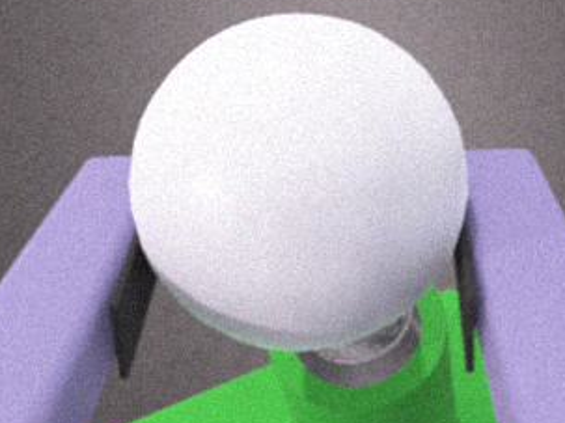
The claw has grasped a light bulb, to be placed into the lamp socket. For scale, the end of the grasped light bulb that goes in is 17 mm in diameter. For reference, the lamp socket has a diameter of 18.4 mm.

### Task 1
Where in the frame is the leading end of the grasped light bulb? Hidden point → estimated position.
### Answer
(355,309)

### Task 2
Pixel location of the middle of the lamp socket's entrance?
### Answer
(356,327)

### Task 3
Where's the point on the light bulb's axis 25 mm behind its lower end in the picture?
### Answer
(322,234)

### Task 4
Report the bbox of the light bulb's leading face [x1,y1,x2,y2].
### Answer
[300, 258, 409, 361]

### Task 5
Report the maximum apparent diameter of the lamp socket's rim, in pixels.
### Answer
131 px

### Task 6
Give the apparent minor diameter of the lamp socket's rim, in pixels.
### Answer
114 px

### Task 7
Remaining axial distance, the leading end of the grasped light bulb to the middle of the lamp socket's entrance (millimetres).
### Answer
2 mm

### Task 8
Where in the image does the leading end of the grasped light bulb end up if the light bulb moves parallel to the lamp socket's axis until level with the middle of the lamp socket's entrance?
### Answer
(356,317)

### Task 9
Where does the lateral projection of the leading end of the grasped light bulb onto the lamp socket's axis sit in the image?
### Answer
(354,319)

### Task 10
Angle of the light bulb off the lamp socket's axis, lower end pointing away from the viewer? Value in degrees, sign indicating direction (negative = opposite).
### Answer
7.9

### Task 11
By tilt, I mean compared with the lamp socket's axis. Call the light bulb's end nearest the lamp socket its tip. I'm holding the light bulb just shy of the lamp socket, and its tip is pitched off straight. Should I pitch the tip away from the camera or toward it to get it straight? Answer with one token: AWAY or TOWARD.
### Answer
TOWARD

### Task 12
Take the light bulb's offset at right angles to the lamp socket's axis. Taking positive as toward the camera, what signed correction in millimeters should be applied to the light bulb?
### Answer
+2 mm

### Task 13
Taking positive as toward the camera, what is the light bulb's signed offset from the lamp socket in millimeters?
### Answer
-2 mm

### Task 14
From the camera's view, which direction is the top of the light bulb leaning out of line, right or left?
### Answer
Left

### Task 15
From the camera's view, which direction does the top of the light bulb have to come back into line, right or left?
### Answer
Right

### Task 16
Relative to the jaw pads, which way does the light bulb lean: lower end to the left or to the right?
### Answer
Right
